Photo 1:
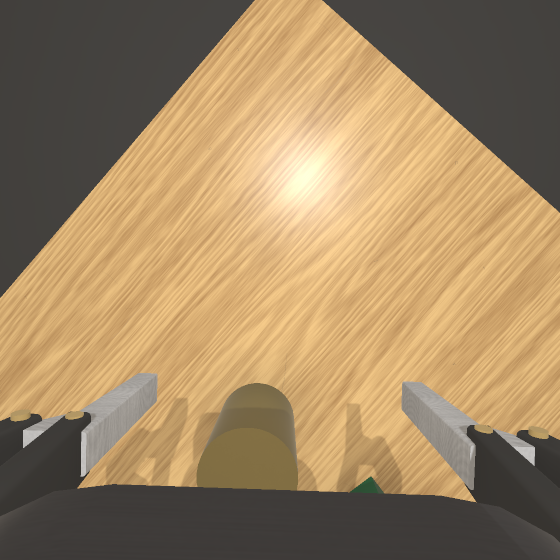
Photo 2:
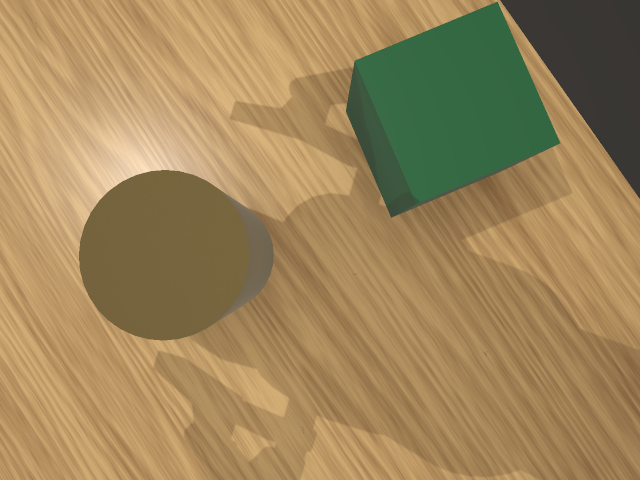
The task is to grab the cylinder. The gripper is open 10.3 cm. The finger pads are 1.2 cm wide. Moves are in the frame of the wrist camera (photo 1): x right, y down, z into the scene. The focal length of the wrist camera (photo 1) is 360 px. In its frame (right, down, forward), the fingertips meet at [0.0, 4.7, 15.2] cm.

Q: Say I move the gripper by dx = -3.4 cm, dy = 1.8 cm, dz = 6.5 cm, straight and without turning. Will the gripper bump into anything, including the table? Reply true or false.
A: false
